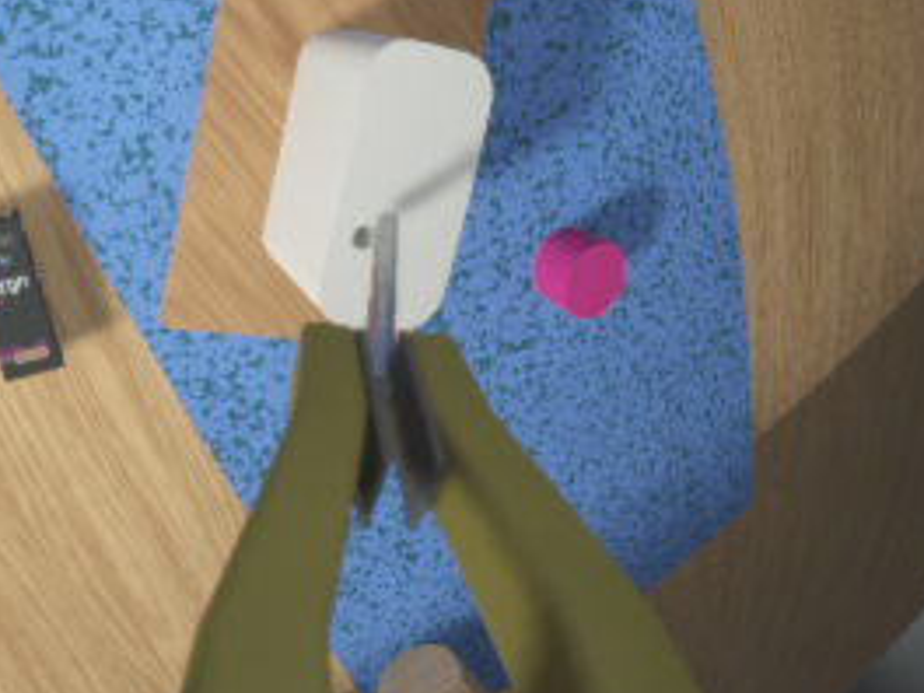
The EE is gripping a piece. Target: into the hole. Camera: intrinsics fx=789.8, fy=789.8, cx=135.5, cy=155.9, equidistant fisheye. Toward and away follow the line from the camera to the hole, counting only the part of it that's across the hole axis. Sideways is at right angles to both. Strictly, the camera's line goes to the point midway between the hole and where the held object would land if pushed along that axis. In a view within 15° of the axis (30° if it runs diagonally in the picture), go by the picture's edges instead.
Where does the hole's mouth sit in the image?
x=363, y=237
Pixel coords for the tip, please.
x=387, y=222
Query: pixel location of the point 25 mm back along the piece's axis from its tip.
x=384, y=270
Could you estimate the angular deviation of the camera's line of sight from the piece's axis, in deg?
23°
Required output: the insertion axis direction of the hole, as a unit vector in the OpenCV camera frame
[-0.14, -0.21, 0.97]
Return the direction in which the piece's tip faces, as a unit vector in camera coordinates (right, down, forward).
[0.31, -0.32, 0.90]
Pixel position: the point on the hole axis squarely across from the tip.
x=370, y=243
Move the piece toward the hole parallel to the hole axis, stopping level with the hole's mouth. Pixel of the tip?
x=379, y=217
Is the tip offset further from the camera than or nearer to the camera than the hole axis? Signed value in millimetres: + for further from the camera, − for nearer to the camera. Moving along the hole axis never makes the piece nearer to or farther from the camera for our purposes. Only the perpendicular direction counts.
+0.4
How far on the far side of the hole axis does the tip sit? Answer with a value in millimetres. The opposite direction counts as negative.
+0.4
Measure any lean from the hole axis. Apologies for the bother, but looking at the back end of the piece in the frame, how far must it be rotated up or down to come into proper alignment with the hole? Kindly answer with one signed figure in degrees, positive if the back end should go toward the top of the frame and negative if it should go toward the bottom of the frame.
+21°
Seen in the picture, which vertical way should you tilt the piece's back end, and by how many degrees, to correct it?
Up, 21°
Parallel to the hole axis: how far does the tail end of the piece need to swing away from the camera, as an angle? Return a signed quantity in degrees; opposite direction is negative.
+18
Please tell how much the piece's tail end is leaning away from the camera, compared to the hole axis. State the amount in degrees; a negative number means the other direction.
-18
